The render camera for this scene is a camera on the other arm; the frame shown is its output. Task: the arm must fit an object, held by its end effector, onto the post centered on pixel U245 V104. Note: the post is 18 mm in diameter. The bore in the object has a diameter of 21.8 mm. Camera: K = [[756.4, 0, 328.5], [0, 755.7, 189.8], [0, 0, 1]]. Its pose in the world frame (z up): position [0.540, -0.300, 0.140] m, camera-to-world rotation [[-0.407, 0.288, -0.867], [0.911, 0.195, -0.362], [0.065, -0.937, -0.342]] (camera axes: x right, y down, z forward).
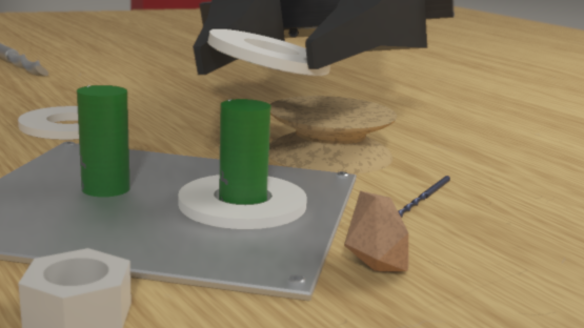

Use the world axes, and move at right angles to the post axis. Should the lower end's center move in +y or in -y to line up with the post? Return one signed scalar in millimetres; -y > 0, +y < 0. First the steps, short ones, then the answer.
Move right ≈ -8.1 mm, along [-0.48, 0.88, 0.00]
Move away from the camera ≈ -24.2 mm, along [-0.88, -0.48, 0.00]
y: -8.1 × 0.88 + -24.2 × -0.48 = 4.5 mm
So: -4.5
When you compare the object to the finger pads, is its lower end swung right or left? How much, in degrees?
19° left
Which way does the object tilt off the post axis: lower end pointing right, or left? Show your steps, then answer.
Lower end at [269, 57]
10 mm back along its center line: [275, 31]
If it were straight, that would be at [270, 30]
The difference has a component of 5.1 px right
At about 2.65 px/mm, that's 5.1 / 2.65 = 1.9 mm
Its top leans asin(1.9 / 10) = 11° that way, so its lower end points left
So: Left
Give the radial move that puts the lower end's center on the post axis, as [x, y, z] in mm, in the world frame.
[25.1, 4.5, 0.0]
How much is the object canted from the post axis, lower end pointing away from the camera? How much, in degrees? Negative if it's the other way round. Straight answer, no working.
-1
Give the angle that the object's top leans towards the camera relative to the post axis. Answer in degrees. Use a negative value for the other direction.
-1
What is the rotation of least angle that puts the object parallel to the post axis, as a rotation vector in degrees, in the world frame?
[9, 6, 0]
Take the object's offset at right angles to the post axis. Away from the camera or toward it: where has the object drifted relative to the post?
Away from it
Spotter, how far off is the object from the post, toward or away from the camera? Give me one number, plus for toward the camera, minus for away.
-24.2 mm
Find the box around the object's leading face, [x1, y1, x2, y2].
[208, 39, 329, 75]
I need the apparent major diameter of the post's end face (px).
50
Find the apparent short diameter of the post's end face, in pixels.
12
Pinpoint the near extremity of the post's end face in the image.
[245, 111]
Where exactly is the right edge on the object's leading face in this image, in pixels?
[328, 71]
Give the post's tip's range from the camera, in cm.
27.4 cm
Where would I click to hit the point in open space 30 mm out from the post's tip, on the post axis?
[248, 19]
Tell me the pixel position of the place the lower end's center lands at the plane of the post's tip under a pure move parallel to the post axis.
[267, 90]
